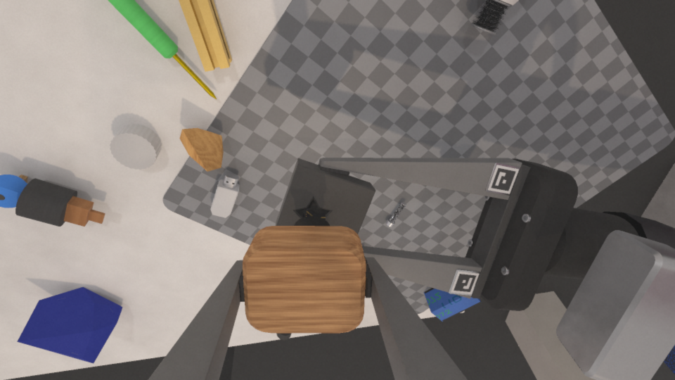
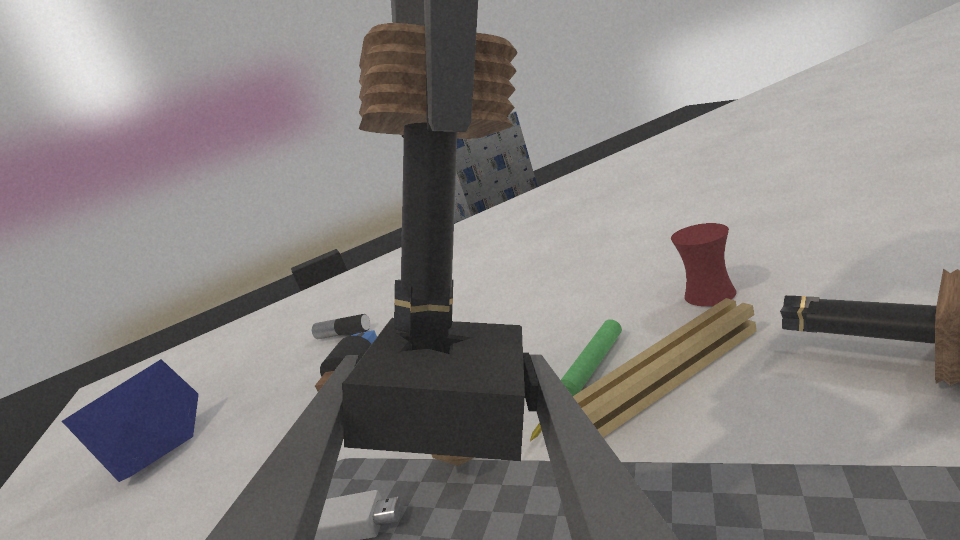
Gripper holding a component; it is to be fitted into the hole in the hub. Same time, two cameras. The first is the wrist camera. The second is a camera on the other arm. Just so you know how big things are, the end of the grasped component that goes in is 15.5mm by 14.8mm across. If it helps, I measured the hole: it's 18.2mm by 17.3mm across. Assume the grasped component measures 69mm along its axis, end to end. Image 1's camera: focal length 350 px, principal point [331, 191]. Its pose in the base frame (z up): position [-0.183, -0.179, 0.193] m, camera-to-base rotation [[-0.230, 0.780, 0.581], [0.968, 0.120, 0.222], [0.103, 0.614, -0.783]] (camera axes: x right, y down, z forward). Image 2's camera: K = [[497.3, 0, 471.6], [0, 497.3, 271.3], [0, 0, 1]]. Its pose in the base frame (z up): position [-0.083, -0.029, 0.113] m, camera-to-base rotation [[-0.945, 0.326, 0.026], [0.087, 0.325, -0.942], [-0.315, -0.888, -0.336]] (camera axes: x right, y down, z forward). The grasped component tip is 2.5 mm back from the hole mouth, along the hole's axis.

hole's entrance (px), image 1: [312, 216]
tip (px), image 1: [312, 221]
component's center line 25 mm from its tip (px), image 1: [310, 240]
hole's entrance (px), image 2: [431, 339]
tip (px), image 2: [424, 331]
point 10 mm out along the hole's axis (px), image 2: [432, 303]
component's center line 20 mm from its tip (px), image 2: [426, 255]
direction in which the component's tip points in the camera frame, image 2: [-0.04, 0.99, 0.15]
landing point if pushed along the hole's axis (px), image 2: [424, 340]
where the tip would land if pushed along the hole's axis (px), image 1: [312, 219]
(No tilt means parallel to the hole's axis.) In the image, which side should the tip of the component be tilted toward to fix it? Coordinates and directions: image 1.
Left
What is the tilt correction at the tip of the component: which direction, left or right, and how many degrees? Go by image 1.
Left, 4°
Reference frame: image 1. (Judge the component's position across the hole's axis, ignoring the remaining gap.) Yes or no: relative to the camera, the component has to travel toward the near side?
Yes
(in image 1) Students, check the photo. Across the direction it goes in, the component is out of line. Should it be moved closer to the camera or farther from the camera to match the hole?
Closer
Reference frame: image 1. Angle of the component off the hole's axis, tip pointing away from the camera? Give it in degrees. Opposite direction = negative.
2
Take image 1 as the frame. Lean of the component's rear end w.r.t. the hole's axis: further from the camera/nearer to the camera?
nearer
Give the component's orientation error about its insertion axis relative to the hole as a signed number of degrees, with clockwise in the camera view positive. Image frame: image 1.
-19°
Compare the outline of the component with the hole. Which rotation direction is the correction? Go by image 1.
Clockwise
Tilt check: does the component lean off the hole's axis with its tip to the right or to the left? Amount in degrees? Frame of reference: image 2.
1° left
